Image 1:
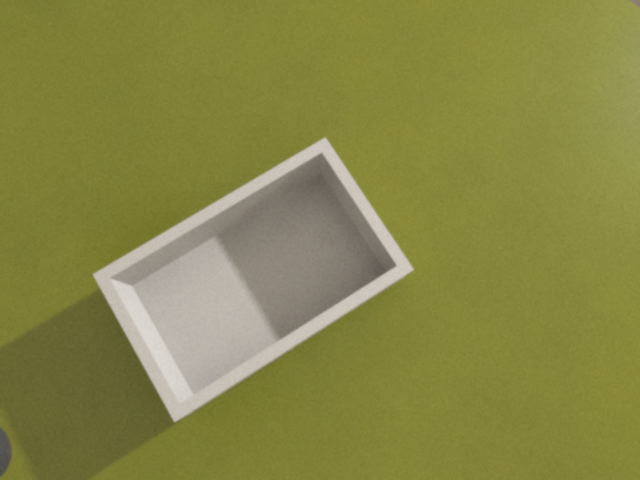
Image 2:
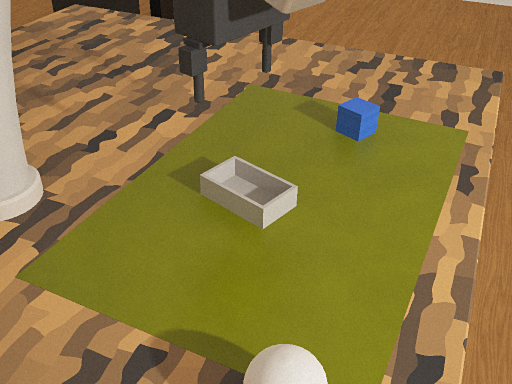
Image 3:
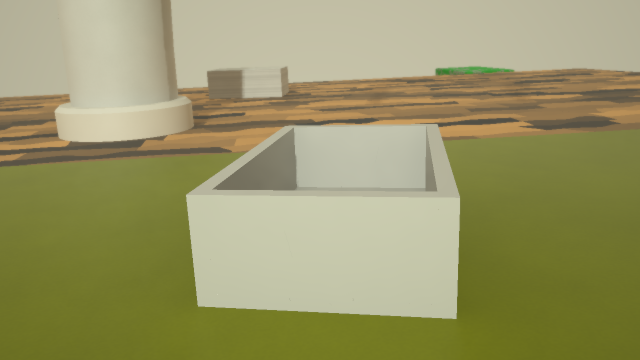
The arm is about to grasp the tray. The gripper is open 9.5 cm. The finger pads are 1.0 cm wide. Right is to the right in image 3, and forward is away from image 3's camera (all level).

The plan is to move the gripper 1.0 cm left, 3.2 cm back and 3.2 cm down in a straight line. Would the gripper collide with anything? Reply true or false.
false
